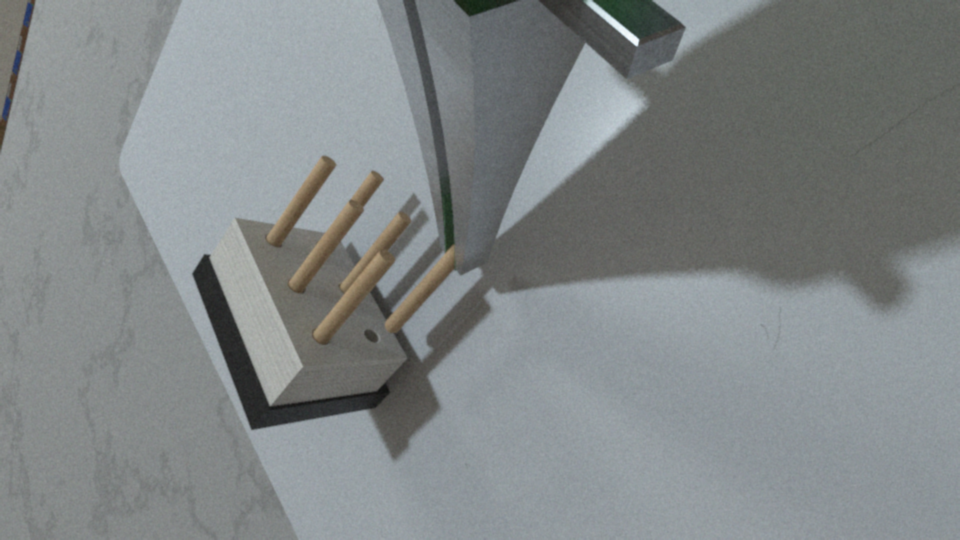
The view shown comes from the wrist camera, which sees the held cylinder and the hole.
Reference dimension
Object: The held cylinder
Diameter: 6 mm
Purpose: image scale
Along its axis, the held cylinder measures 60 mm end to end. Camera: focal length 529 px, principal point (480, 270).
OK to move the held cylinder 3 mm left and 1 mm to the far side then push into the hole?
Yes. It's already straight, so go ahead.
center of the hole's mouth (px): (371, 335)
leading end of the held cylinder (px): (388, 330)
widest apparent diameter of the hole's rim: 17 px
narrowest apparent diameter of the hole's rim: 10 px
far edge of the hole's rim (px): (375, 331)
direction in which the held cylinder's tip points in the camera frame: [-0.63, 0.68, 0.38]
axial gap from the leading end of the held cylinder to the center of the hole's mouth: 7 mm
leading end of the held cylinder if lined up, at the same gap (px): (382, 323)
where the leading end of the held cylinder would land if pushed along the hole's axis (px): (377, 342)
